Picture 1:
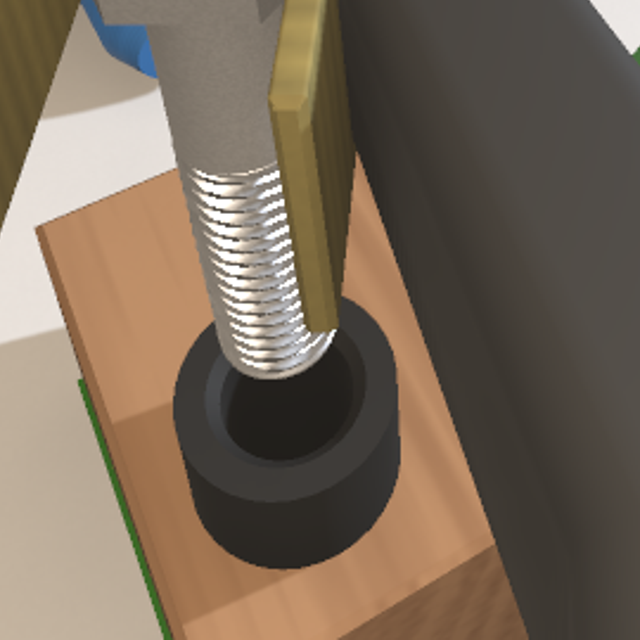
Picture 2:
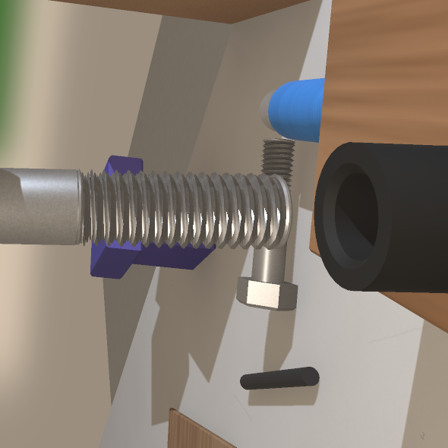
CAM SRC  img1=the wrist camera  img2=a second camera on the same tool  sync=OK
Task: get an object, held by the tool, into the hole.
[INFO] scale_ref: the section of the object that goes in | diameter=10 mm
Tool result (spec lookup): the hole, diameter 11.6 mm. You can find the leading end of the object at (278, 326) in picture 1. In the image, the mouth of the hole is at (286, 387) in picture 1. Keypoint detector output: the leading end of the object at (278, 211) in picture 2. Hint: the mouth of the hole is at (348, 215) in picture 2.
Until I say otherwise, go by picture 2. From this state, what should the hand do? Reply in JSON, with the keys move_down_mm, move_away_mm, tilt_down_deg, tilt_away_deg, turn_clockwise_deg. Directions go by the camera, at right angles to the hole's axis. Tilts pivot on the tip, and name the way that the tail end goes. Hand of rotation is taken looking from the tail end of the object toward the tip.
{"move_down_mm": 0.2, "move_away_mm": -0.2, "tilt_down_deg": 0, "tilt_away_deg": -2, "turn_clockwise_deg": 0}
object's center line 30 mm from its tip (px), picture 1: (234, 84)
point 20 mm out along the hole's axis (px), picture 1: (267, 254)
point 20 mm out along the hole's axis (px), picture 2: (197, 211)
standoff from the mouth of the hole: 9.2 mm
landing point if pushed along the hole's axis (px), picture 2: (347, 213)
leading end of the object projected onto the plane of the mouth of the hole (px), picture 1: (287, 383)

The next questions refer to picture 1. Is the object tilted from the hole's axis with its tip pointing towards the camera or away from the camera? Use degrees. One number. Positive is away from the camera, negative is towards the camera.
-1

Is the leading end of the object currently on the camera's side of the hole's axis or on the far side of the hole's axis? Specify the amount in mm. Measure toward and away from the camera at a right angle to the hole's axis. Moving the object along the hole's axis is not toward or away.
far side, 0.3 mm

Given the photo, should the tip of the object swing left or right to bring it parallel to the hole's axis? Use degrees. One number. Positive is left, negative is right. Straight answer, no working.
+1
